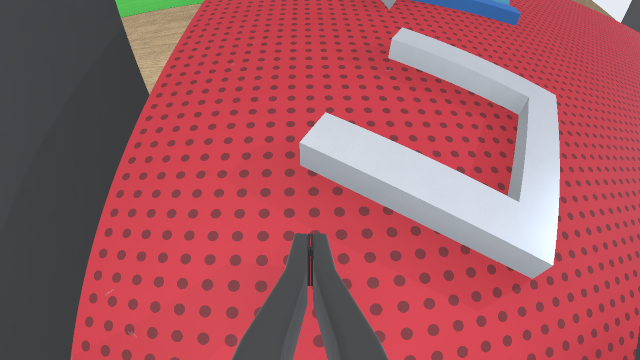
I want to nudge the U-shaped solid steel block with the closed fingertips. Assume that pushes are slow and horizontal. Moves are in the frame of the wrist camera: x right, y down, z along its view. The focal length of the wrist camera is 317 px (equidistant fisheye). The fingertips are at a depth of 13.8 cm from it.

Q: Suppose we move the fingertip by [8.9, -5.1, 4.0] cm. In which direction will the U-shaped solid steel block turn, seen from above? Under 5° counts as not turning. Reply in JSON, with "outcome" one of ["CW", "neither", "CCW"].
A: {"outcome": "neither"}

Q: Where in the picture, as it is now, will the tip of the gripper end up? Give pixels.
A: [460, 147]

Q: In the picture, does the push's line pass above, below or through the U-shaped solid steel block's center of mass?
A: Through it
